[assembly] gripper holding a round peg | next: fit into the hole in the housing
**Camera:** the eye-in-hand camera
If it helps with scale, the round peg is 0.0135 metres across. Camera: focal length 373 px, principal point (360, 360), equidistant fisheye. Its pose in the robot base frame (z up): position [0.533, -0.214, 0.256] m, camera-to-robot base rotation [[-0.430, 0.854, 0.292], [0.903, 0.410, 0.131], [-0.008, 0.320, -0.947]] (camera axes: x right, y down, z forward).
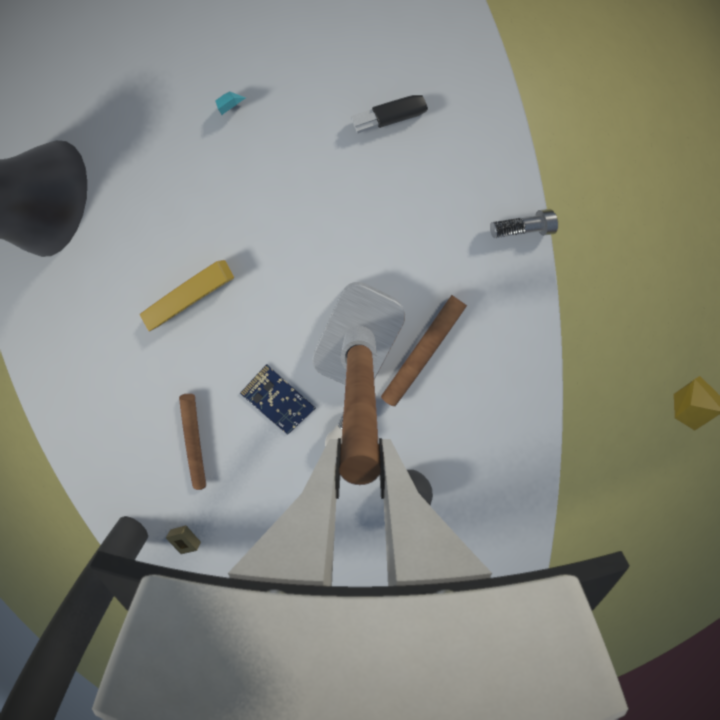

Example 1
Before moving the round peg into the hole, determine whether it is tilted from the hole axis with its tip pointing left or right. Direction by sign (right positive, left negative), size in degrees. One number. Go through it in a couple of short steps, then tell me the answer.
Tip at (359, 356)
50 mm back along its center line: (359, 407)
If it were straight, that would be at (359, 394)
The difference has a component of 1.4 px right
At about 2.43 px/mm, that's 1.4 / 2.43 = 0.6 mm
Its rear end leans asin(0.6 / 50) = 1° that way, so its tip points left
So: -1
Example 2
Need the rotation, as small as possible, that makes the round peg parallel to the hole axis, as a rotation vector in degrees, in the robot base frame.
[3, -6, 0]
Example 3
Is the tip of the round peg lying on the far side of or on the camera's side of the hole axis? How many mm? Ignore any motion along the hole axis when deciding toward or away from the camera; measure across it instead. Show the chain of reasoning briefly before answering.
Tip at (359, 356), hole at (358, 357)
Gap along the axis ≈ 12.8 mm
Pushed straight in, it lands at (360, 349)
Its miss has a component of 8.4 px towards the camera
Scale that way ≈ 1.67 px/mm
Offset = 8.4 / 1.67 = 5.0 mm
So: Camera's side, 5.0 mm
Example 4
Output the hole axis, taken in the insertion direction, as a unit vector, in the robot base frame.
[0.00, 0.00, -1.00]
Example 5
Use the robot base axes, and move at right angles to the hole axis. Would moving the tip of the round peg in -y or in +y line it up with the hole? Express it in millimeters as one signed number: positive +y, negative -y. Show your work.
Move right ≈ -0.6 mm, along [-0.40, 0.91, 0.00]
Move away from the camera ≈ 5.1 mm, along [0.91, 0.40, 0.00]
y: -0.6 × 0.91 + 5.1 × 0.4 = 1.5 mm
So: +1.5
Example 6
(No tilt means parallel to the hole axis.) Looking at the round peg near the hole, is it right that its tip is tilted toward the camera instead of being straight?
Yes
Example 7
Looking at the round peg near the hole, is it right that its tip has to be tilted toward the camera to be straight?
No
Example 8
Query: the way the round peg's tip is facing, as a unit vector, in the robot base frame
[-0.10, -0.06, -0.99]
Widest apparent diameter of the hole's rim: 28 px
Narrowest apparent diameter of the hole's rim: 27 px
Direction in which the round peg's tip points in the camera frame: [0.00, -0.43, 0.90]
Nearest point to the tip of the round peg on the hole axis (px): (358, 365)
